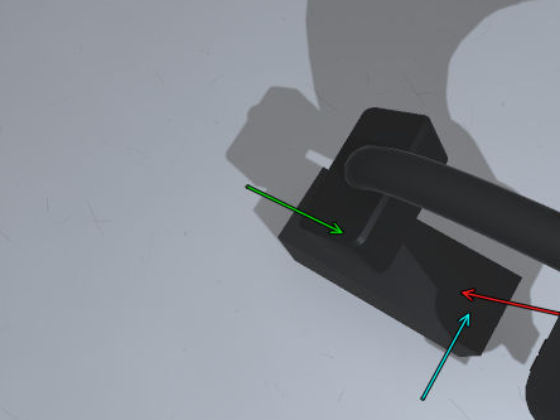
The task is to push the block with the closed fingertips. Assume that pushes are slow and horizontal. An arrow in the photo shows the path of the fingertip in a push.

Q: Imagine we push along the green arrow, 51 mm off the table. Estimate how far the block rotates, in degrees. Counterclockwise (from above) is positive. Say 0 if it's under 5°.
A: 0
